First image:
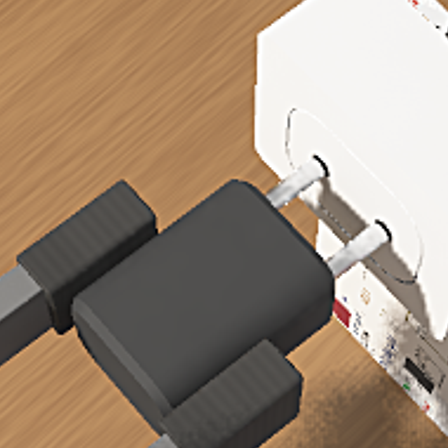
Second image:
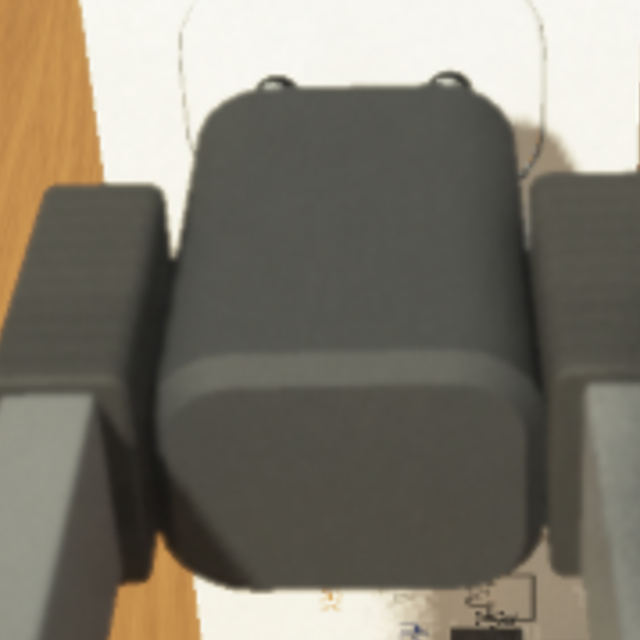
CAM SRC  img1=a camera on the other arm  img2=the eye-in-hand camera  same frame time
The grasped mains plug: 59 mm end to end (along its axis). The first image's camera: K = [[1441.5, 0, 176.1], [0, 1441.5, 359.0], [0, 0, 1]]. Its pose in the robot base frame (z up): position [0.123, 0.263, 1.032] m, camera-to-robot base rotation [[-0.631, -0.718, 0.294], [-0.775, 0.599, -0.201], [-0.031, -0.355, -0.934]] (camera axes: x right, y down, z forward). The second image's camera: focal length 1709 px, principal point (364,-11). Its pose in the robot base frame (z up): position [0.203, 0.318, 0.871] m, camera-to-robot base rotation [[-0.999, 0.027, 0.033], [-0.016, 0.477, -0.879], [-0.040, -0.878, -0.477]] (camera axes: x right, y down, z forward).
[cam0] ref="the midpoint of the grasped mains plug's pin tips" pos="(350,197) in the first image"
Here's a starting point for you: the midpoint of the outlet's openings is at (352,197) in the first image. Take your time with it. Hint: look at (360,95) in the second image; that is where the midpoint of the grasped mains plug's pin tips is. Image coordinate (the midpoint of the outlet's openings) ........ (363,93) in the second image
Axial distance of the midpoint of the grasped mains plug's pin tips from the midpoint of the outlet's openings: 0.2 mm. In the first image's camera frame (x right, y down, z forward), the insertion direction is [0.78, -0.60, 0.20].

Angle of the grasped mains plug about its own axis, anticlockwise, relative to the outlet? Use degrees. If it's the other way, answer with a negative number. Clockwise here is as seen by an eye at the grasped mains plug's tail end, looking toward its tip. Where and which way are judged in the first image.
0

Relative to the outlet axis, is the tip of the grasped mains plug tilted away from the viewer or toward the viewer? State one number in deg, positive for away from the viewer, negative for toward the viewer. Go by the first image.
0
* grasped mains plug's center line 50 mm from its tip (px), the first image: (157,346)
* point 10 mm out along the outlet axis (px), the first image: (314,226)
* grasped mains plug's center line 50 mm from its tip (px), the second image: (350,409)
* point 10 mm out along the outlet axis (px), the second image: (361,143)
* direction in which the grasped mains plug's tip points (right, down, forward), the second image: [0.02, -0.48, 0.88]
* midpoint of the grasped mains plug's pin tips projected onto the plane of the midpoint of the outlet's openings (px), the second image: (360,94)
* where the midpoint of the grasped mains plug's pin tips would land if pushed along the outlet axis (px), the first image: (351,197)

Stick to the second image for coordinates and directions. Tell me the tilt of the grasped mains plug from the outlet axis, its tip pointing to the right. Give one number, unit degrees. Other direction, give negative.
0
